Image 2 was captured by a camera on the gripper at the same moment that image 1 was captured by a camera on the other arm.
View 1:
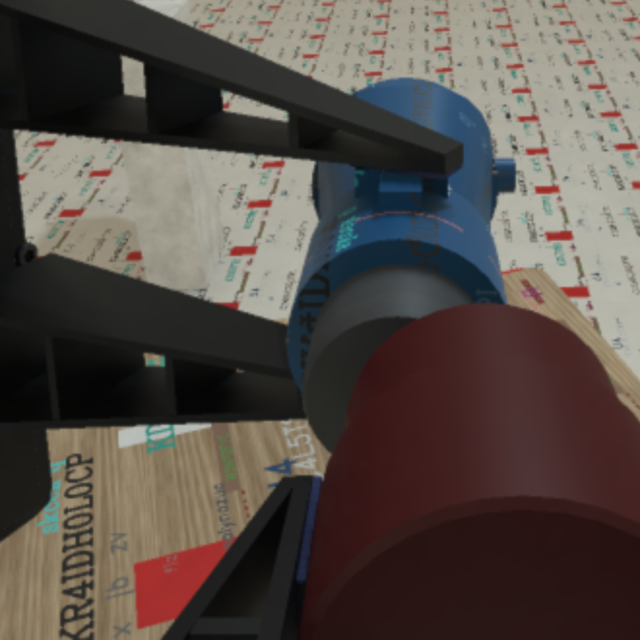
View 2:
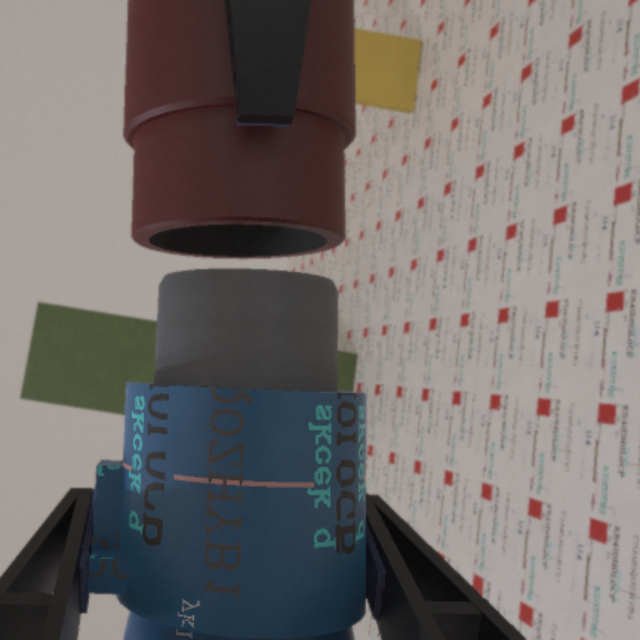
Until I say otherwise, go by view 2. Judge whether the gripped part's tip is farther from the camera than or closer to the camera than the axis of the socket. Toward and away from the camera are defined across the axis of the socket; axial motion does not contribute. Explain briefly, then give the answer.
View 2: leading end at [247, 280], socket at [237, 242]
View 1: leading end at [397, 400], socket at [482, 427]
Let g be the gap along the axis, d the offset away from view 2's camera, and s the offset to the right in view 2
s ≈ 1.4 mm
In view 2 it looks 4.5 mm out along the axis: 0.98 g + 0.18 d = 4.5
In view 1 it looks -8.7 mm across the axis (right is positive): 0.97 d - 0.23 s = -8.7
Solving: g = 6.2 mm, d = -8.6 mm
So: Closer

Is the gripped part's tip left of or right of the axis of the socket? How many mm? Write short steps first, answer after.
Leading end at [247, 280], socket at [237, 242]
Gap along the axis ≈ 6.2 mm
Pushed straight in, it lands at [248, 229]
Its miss has a component of 10.9 px right
Scale that way ≈ 8.01 px/mm
Offset = 10.9 / 8.01 = 1.4 mm
So: 1.4 mm right

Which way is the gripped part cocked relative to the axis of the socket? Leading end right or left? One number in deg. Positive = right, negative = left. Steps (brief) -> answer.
Leading end at [247, 280]
30 mm back along its center line: [240, 544]
If it were straight, that would be at [245, 545]
The difference has a component of 5.5 px left
At about 8.96 px/mm, that's 5.5 / 8.96 = 0.6 mm
Its rear end leans asin(0.6 / 30) = 1° that way, so its leading end points right
So: +1

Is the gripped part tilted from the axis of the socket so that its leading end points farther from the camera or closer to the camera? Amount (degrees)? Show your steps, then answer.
Leading end at [247, 280]
30 mm back along its center line: [240, 544]
If it were straight, that would be at [245, 545]
The difference has a component of 0.2 px farther from the camera
At about 1.9 px/mm, that's 0.2 / 1.9 = 0.1 mm
Its rear end leans asin(0.1 / 30) = 0° that way
So: 0°

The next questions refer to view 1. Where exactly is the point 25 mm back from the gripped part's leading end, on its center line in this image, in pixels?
[401, 299]

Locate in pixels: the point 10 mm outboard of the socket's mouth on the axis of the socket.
[476, 378]

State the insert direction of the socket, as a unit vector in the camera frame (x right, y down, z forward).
[0.00, 0.26, -0.96]

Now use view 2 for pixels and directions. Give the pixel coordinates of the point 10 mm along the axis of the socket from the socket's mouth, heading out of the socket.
[236, 318]

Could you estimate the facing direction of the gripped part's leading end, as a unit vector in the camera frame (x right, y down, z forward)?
[0.04, -0.99, 0.15]

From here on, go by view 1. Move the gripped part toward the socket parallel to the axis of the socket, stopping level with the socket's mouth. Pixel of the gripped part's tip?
[396, 431]
